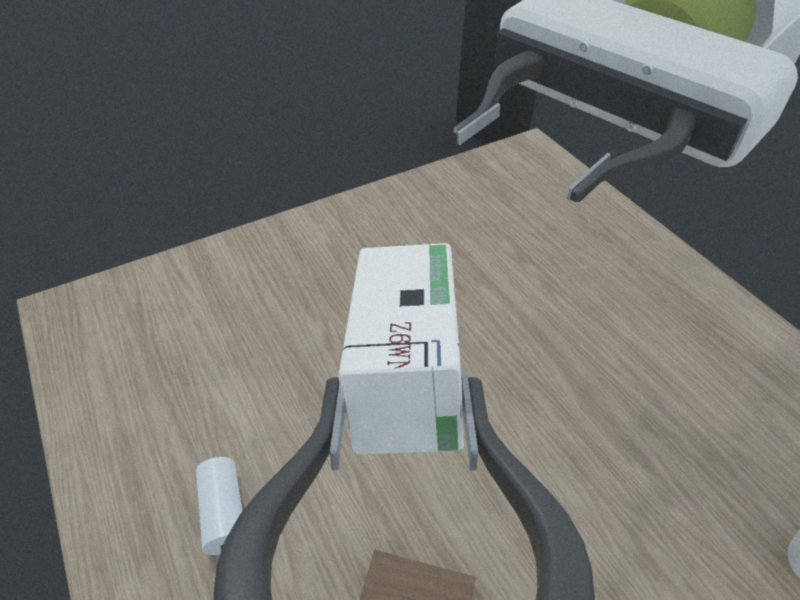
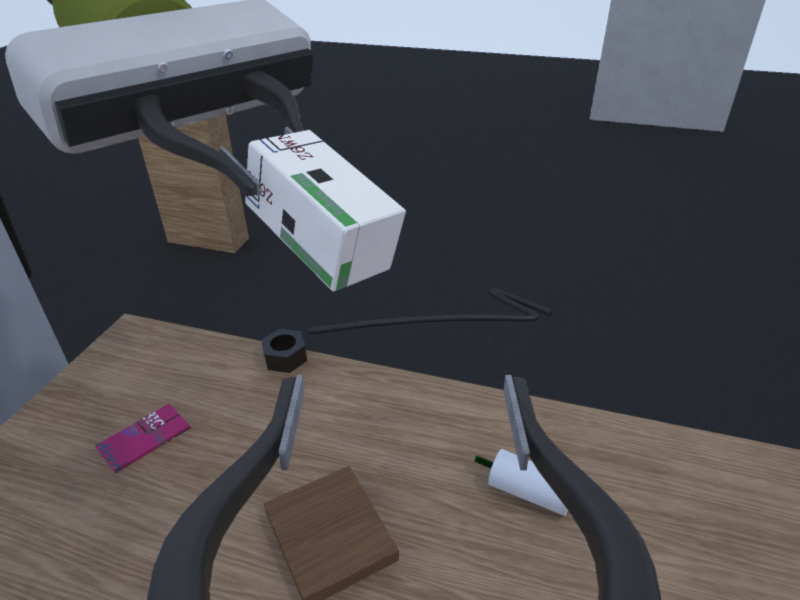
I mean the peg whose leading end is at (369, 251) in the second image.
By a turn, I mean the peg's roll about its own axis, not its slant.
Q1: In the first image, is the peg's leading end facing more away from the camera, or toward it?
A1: Away

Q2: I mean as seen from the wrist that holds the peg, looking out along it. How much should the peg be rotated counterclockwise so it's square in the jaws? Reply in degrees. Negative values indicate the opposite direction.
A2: -5

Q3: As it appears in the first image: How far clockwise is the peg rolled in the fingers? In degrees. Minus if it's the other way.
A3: -5

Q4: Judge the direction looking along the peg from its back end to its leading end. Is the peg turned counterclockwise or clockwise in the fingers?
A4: Counterclockwise
